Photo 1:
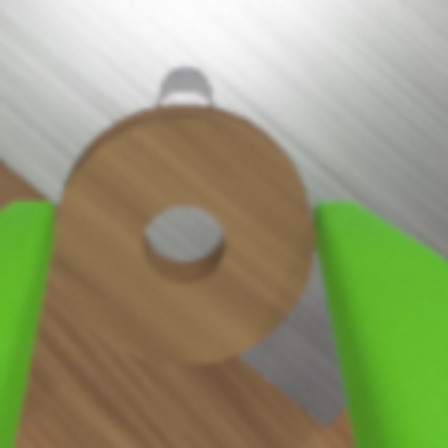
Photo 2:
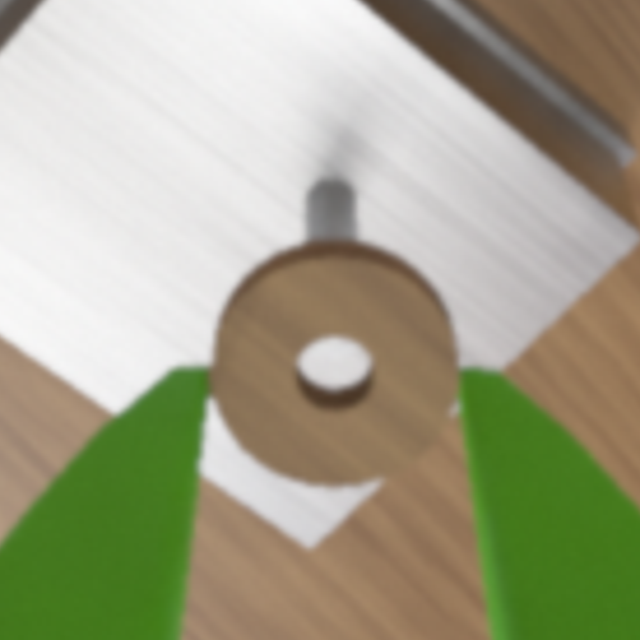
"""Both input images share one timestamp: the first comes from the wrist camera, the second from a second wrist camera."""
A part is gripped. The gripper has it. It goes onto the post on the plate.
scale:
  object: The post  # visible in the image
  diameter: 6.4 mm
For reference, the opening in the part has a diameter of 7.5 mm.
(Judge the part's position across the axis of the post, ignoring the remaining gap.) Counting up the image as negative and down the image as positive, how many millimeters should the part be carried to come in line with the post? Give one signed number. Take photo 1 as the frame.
-7.5 mm
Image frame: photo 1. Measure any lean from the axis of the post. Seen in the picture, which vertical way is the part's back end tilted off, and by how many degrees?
Down, 8.6°
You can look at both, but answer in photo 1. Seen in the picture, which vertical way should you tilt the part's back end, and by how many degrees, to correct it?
Up, 8.6°
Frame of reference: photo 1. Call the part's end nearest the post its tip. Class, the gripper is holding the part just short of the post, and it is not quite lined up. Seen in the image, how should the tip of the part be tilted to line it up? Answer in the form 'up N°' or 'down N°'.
down 8.6°
